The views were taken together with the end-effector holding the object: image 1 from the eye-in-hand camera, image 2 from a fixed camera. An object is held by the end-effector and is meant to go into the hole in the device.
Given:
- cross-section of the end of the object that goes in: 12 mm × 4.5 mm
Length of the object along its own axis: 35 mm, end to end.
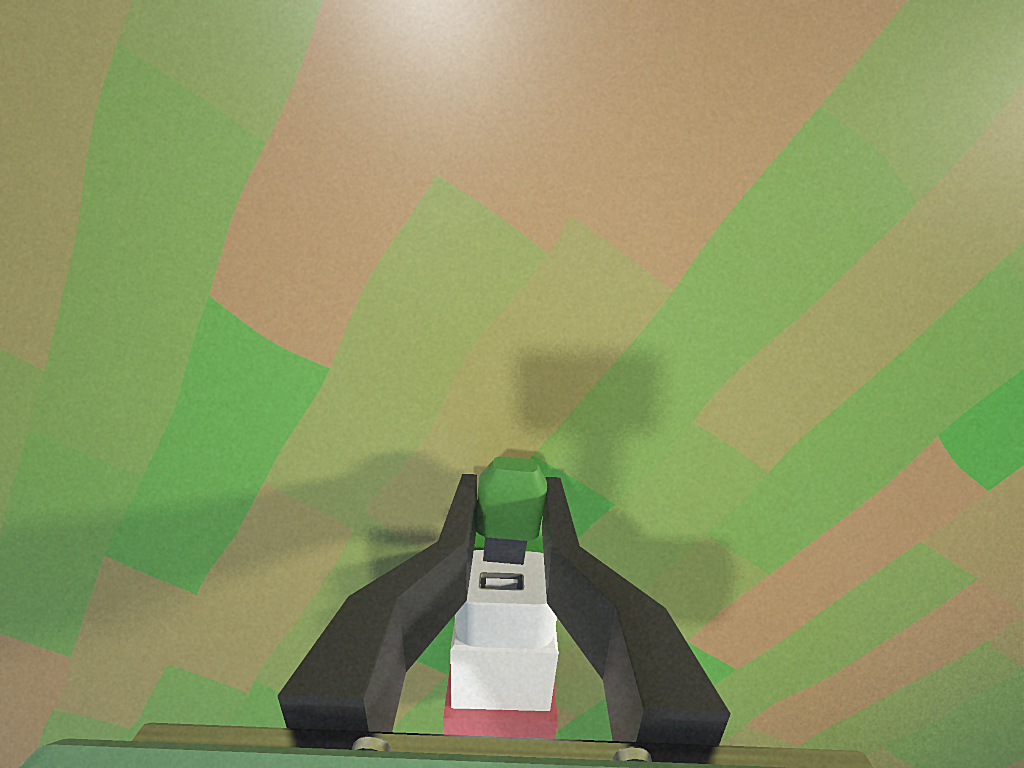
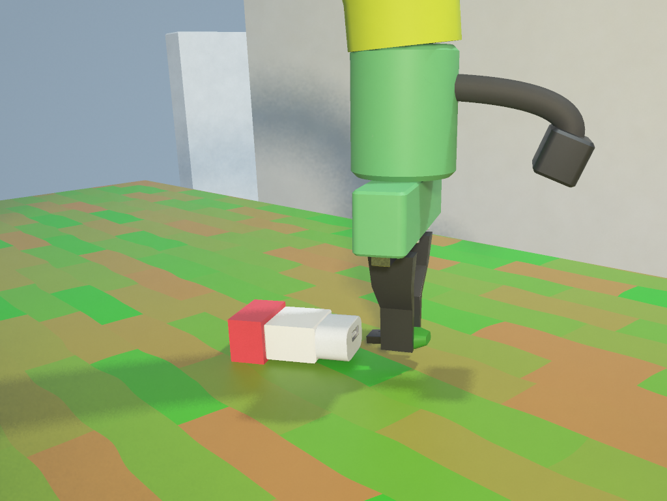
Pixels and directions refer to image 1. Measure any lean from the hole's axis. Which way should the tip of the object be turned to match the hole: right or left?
Right
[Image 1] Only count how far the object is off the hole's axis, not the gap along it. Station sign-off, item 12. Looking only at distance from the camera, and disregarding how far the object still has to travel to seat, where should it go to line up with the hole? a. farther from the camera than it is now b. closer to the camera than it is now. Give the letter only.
b
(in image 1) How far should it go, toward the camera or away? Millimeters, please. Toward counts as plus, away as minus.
+1 mm
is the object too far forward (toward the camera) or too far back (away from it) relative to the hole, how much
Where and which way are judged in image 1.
too far back, 1 mm
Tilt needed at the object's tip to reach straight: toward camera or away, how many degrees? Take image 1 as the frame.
Toward, 4°
